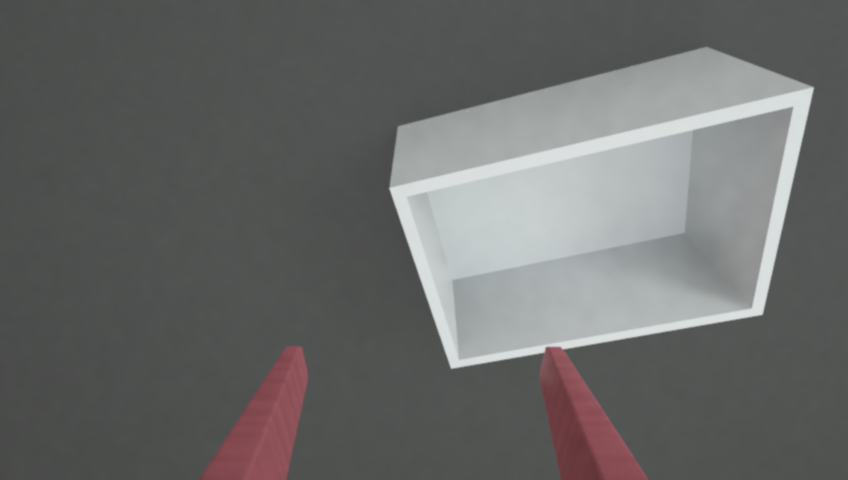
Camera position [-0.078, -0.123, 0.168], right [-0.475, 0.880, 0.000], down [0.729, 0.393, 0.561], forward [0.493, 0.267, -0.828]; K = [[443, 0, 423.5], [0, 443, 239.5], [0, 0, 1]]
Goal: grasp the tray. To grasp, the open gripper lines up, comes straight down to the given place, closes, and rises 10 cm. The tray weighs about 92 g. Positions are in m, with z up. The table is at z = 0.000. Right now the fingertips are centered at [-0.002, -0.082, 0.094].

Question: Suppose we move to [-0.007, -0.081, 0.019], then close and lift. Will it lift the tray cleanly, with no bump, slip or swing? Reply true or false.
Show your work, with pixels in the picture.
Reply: Open fingertips: [356, 198] and [509, 198]
Their height above the table: 0.019 m
Way in: clear.
The fingers overlap it by 0.034 m from their tips.
Width at the pads: 0.009 m
Once gripped, the pads press on it head-on.
Weight: about 92 g
Center of mass: [568, 208], 0.058 m horizontally from the middle of where it's gripped
The pads can hold that.
Answer: true
